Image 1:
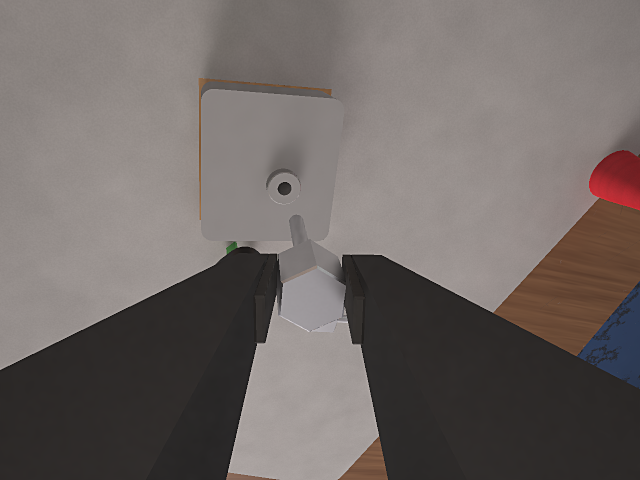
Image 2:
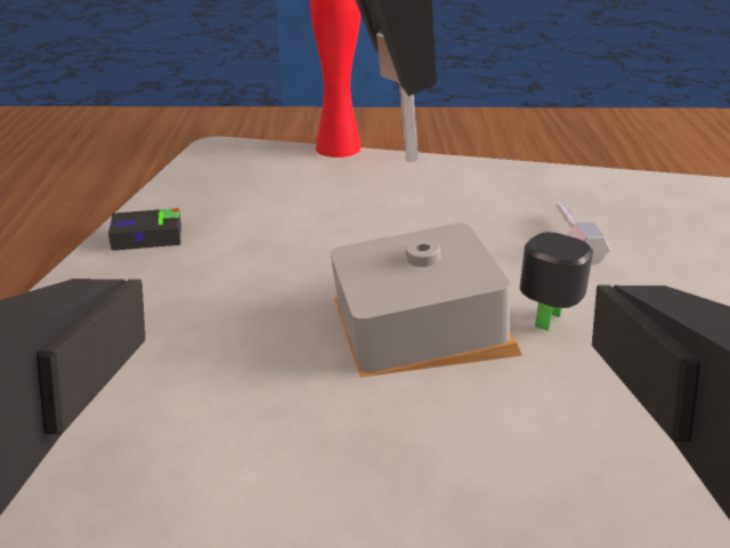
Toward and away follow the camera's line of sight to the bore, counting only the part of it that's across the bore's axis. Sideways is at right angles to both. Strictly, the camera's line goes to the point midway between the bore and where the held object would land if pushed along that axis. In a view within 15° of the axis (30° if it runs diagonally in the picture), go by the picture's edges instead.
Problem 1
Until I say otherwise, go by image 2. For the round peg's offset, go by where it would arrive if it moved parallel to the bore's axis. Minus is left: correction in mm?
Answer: 2 mm
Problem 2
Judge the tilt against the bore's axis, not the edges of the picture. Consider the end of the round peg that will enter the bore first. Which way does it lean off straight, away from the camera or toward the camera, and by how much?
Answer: Away from the camera, 6.7°
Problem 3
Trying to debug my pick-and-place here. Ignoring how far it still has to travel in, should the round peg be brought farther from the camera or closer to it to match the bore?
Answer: Farther
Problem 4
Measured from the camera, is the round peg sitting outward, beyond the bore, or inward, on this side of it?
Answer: Inward
